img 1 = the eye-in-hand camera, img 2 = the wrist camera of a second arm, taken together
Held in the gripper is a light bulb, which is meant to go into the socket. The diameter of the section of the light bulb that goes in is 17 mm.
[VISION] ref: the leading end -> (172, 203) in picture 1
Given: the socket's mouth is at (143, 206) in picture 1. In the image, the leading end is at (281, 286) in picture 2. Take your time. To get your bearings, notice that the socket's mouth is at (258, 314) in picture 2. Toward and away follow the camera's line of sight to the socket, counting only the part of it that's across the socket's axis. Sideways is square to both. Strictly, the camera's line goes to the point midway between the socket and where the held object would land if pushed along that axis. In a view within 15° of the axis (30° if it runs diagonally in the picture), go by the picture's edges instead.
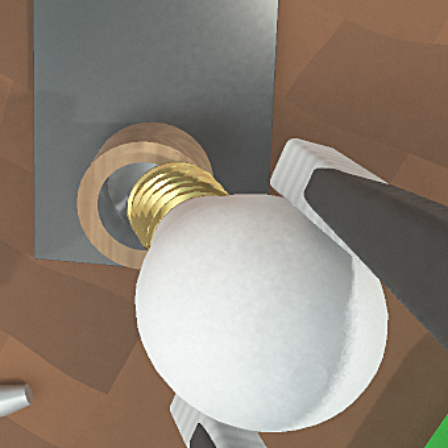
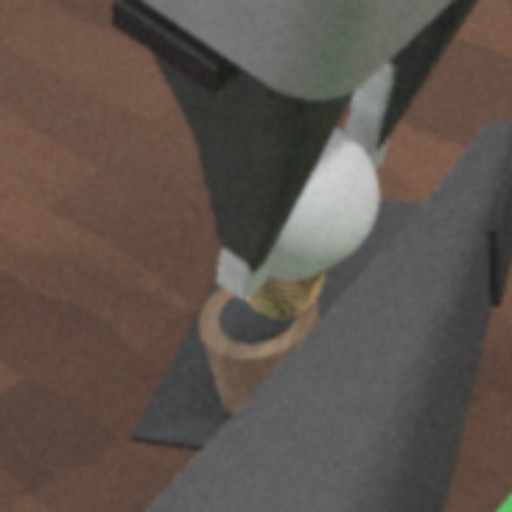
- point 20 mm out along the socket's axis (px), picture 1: (134, 239)
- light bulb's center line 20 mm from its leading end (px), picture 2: (291, 238)
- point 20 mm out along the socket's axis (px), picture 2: (241, 251)
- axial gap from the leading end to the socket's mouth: 6.7 mm
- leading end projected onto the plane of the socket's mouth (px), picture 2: (286, 307)
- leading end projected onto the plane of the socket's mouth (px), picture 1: (173, 193)
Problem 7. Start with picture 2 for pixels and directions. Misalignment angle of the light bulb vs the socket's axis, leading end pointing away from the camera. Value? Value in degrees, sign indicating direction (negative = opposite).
17
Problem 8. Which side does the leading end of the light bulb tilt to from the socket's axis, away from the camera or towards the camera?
away
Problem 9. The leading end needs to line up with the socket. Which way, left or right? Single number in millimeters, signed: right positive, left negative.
-6.1
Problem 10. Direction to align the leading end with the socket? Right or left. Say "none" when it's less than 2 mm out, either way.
left
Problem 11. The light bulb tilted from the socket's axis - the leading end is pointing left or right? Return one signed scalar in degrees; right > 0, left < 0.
-12
